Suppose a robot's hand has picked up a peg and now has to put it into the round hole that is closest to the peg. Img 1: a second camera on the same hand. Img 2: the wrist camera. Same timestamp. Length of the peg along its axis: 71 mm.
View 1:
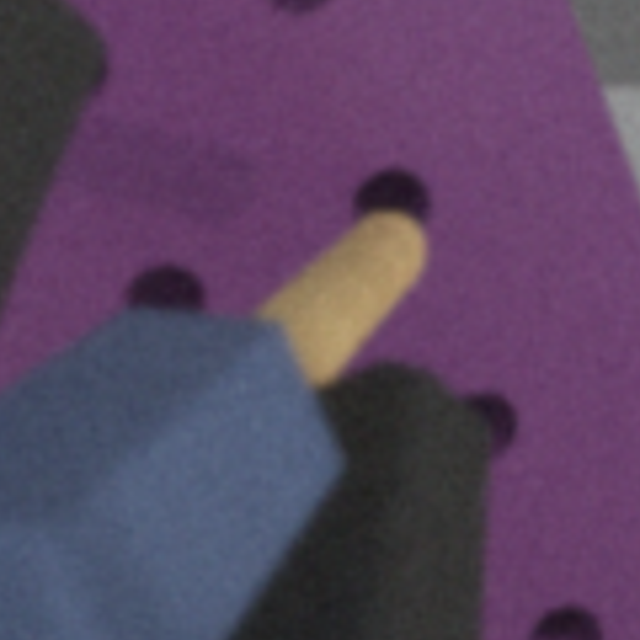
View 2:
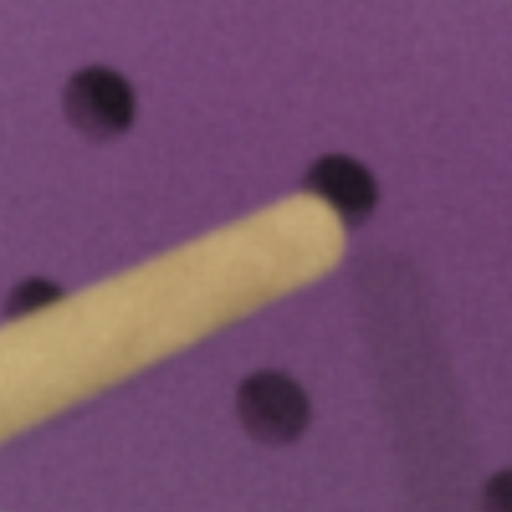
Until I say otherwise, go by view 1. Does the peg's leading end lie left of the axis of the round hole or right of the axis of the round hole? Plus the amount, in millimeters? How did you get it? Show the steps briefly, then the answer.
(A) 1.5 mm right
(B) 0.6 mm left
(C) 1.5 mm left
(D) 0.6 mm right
Leading end at (385, 253), round hole at (391, 206)
Gap along the axis ≈ 6.2 mm
Pushed straight in, it lands at (380, 211)
Its miss has a component of 10.8 px left
Scale that way ≈ 17.83 px/mm
Offset = 10.8 / 17.83 = 0.6 mm
Final answer: B
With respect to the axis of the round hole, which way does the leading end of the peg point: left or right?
right
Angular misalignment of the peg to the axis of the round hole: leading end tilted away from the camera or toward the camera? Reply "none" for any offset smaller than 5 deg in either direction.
away
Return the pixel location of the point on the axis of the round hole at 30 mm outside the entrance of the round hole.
(422, 456)
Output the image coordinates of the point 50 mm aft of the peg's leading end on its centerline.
(147, 492)
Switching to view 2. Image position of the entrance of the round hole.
(338, 193)
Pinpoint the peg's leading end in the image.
(308, 235)
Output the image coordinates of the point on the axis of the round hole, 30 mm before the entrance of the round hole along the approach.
(171, 384)
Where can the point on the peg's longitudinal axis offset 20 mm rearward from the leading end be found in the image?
(72, 349)
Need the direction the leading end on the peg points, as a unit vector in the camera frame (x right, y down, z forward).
[0.53, -0.08, 0.84]
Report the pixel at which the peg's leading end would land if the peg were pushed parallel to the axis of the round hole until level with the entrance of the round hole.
(335, 203)
